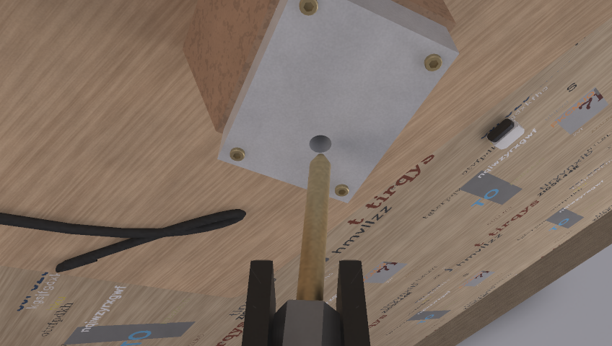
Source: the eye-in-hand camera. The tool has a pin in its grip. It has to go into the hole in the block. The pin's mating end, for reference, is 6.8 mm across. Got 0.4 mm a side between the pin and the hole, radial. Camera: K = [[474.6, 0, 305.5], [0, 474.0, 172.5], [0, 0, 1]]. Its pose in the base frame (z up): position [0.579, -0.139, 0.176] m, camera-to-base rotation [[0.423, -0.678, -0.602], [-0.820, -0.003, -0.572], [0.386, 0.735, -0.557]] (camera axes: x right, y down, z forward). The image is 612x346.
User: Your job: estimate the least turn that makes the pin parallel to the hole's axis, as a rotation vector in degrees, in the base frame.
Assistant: [1, 7, -3]
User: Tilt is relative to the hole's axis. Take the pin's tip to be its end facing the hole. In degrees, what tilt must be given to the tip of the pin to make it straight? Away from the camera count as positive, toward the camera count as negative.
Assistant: +6°
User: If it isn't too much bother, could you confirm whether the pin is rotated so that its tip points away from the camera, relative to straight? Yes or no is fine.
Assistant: No
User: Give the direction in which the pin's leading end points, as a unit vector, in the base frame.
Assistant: [0.13, -0.44, -0.89]
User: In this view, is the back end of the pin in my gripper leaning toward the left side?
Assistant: Yes
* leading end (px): (320, 156)
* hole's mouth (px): (320, 144)
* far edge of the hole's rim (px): (320, 152)
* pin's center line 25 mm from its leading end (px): (316, 217)
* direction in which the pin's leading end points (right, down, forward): [0.08, -0.74, 0.67]
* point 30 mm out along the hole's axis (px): (322, 208)
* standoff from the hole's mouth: 7.3 mm
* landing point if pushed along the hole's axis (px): (320, 142)
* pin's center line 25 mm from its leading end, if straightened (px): (323, 211)
